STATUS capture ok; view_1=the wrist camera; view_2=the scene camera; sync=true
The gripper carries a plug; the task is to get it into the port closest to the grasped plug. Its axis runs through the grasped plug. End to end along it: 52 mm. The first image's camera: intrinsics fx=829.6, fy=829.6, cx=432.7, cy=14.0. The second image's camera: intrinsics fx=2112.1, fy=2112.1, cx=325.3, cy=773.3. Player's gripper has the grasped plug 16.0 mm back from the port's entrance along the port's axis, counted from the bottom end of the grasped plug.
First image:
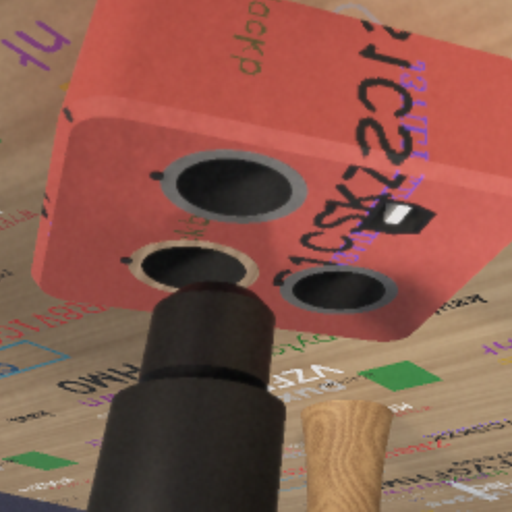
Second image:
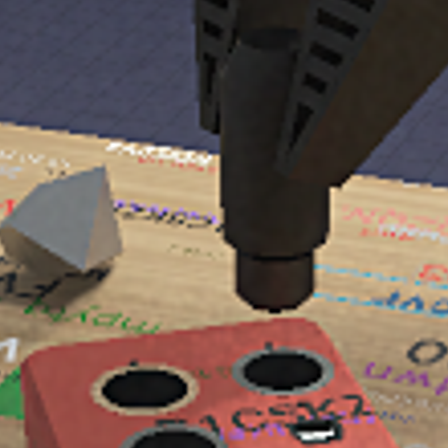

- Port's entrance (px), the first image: (234, 188)
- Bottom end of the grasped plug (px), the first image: (217, 299)
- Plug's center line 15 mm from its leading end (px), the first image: (198, 417)
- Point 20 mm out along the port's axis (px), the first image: (214, 324)
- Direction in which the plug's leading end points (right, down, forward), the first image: [-0.02, -0.73, 0.68]
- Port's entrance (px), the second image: (283, 371)
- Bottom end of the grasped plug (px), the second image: (274, 300)
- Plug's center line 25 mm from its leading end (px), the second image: (275, 180)
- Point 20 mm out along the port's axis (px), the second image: (282, 280)
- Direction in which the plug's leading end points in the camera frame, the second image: [-0.02, 0.79, 0.61]
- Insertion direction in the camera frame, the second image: [-0.01, 0.78, 0.62]
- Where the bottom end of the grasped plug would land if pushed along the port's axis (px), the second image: (275, 372)
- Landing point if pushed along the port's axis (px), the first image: (233, 194)
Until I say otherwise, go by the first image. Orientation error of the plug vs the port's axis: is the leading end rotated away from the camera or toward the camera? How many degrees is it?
Away, 1 degree
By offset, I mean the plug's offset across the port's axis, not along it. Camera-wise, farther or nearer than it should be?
Farther
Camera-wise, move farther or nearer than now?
Nearer
